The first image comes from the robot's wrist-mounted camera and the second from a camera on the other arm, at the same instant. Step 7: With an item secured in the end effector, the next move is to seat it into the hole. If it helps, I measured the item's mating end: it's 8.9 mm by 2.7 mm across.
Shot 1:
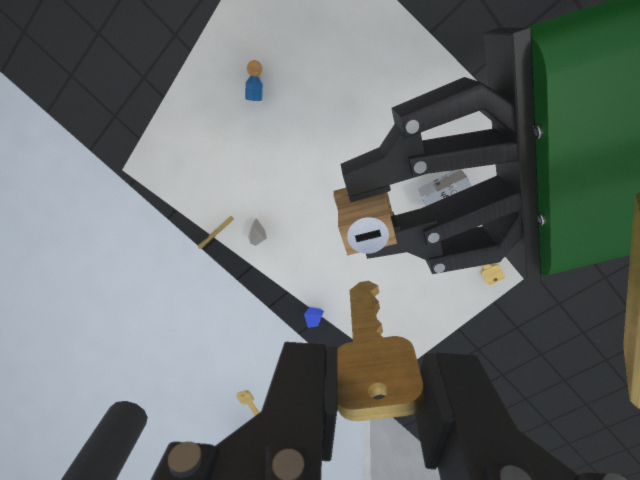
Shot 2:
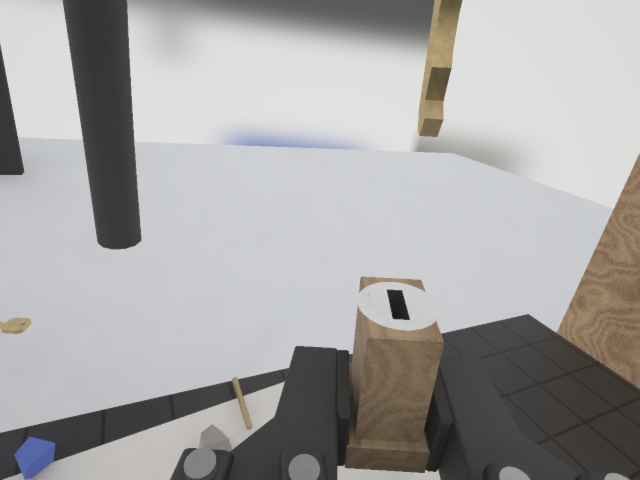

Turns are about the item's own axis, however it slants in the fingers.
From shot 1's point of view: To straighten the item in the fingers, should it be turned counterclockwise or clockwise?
clockwise
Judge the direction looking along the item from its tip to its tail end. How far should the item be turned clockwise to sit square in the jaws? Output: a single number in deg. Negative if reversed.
-16
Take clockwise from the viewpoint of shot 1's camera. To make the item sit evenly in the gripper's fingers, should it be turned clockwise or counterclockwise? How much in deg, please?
clockwise, 16°
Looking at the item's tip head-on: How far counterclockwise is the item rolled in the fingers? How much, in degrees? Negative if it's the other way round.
-16
